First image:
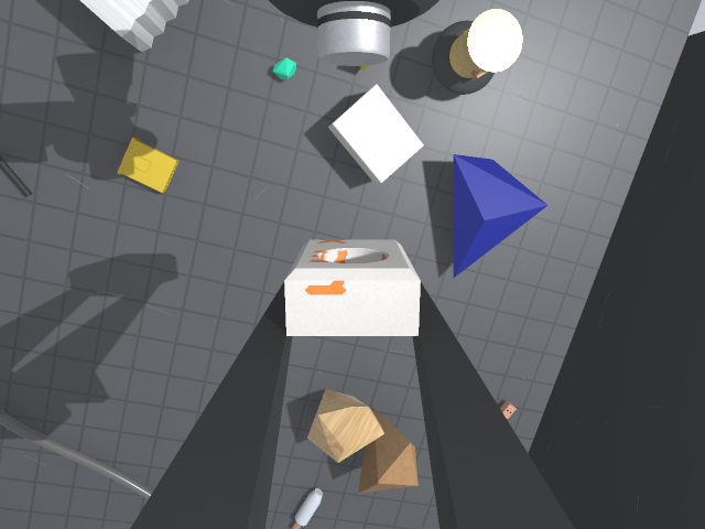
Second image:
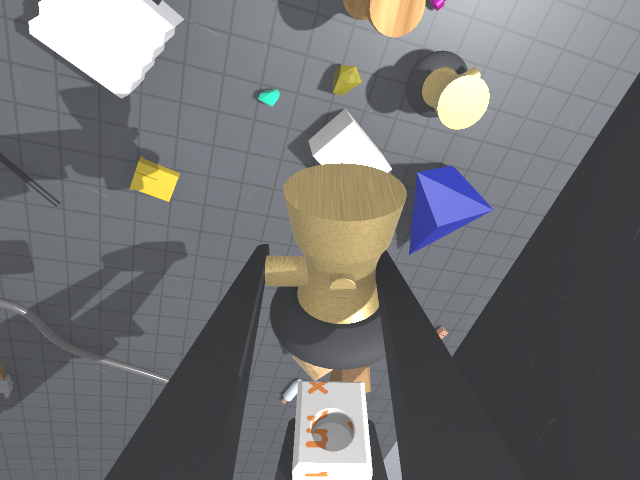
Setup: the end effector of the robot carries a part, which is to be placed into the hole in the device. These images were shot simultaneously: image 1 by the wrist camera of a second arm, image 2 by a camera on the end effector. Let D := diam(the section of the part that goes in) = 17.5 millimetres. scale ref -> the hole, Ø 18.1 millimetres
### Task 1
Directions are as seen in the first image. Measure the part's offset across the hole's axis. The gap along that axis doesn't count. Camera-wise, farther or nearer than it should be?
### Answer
Farther
